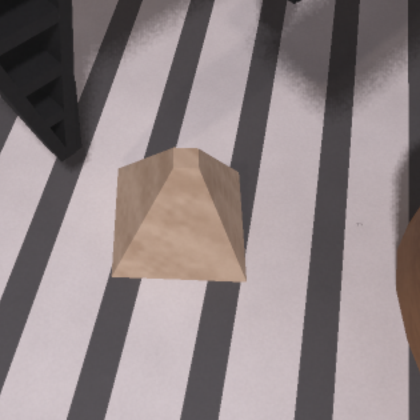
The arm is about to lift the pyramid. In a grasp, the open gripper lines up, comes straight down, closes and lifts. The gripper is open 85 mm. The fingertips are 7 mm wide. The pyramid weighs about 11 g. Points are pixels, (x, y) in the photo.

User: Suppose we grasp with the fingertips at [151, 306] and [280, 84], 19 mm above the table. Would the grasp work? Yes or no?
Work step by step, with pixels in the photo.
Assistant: Way in: clear.
The fingers overlap it by 10 mm from their tips.
They meet a corner or a slope.
That's too steep for friction to hold.
Answer: No
